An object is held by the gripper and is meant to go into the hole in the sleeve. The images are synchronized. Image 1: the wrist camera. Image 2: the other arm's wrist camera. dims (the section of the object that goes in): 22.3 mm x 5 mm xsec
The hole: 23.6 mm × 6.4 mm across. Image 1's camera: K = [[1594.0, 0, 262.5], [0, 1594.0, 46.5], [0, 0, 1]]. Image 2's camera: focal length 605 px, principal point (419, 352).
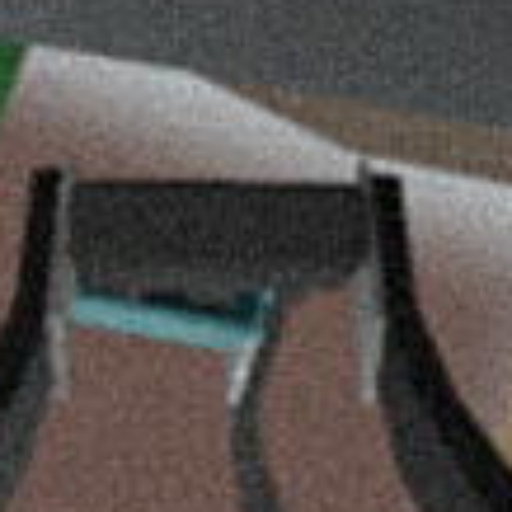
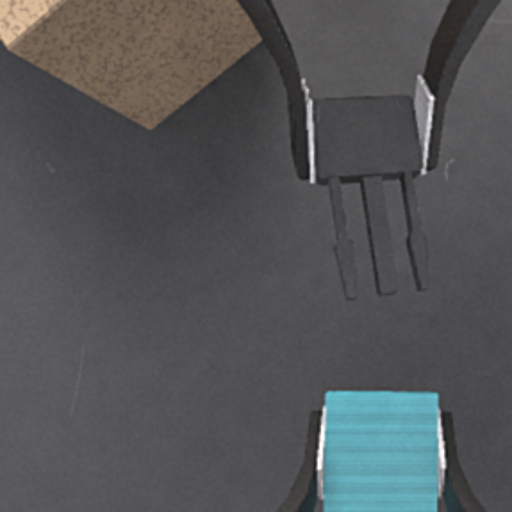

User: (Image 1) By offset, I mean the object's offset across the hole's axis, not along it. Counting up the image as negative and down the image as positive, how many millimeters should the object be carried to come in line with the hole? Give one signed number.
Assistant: -1.6 mm

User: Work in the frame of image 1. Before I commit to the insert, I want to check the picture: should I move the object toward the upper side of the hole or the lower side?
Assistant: Move it toward the upper side in the picture.

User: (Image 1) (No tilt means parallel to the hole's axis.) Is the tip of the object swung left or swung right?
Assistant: It's swung right.

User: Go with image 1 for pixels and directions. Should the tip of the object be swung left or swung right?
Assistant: It should be swung left.

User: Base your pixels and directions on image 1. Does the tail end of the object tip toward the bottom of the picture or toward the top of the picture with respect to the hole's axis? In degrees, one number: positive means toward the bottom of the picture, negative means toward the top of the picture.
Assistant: -1

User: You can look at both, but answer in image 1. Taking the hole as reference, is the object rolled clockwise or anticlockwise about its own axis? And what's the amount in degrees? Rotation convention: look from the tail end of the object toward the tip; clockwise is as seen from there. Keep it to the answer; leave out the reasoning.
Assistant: anticlockwise, 9°

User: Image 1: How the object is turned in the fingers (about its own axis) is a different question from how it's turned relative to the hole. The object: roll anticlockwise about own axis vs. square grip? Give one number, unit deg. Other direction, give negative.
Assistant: 0
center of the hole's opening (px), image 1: (171, 285)
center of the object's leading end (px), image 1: (211, 281)
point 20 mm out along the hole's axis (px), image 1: (198, 270)
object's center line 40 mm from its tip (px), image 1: (216, 234)
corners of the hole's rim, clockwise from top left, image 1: (87, 243), (264, 278), (255, 327), (77, 291)
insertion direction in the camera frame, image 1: [-0.21, 0.23, 0.95]
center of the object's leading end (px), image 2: (388, 294)
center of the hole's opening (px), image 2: (382, 391)
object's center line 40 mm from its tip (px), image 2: (363, 132)
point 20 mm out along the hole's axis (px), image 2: (383, 309)
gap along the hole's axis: 23.6 mm
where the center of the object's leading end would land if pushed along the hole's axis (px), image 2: (387, 392)
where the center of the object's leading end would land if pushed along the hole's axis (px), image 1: (178, 297)
